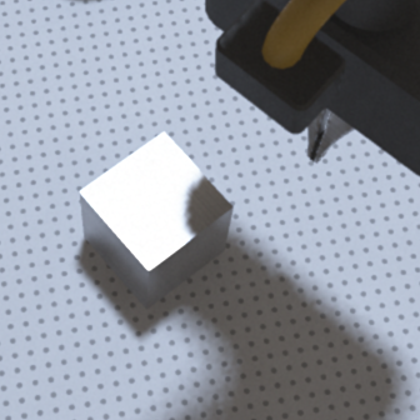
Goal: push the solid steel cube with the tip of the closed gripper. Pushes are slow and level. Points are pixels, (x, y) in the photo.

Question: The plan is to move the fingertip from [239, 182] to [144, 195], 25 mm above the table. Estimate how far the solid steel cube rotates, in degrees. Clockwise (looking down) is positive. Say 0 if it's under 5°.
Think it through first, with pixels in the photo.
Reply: In the photo, it goes mostly left.
The center of mass is at [155, 222].
The push's line passes above the center of mass.
Pushing left, above the center of mass, turns it counterclockwise.
Answer: -28
